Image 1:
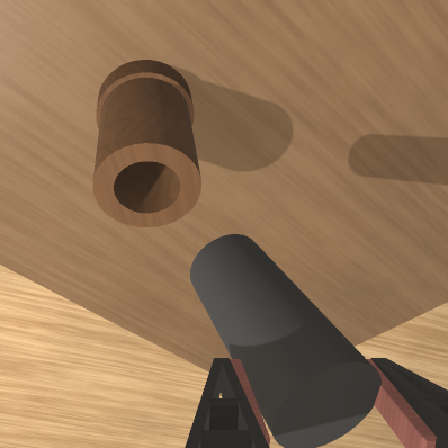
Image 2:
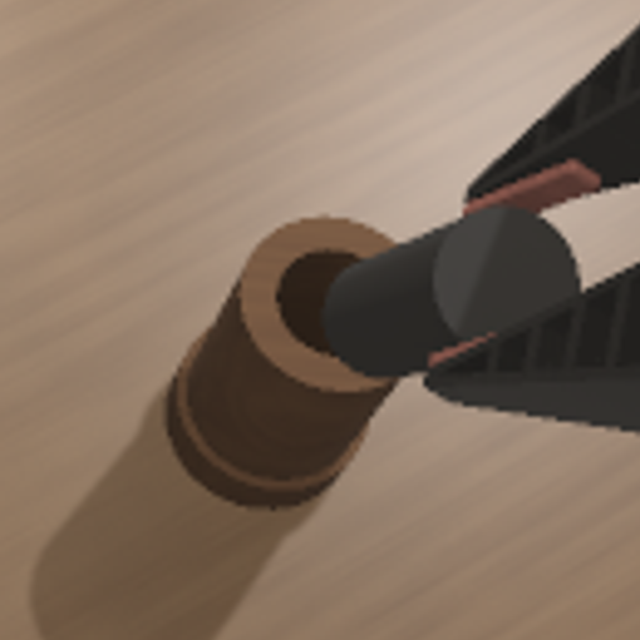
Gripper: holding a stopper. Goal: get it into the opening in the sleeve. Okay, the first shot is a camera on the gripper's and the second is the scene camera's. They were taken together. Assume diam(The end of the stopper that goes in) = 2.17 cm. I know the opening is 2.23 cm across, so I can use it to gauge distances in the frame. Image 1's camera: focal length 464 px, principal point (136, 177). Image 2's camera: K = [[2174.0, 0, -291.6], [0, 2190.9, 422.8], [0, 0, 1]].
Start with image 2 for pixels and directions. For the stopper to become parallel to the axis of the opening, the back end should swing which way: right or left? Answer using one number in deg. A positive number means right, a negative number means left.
-6
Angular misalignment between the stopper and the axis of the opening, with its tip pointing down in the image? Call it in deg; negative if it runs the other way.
-18
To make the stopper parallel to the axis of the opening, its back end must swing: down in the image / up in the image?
up
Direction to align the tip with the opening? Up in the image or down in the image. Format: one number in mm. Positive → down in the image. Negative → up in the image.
-20
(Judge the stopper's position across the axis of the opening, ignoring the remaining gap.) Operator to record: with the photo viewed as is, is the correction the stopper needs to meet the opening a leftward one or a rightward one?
Rightward
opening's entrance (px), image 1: (147, 188)
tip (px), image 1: (225, 266)
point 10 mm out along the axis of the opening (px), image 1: (147, 208)
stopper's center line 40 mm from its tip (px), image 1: (313, 388)
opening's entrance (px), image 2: (335, 302)
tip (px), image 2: (380, 318)
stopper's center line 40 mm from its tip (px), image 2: (493, 286)
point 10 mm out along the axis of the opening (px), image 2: (351, 278)
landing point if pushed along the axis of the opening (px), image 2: (322, 401)
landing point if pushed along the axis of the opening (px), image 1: (209, 183)
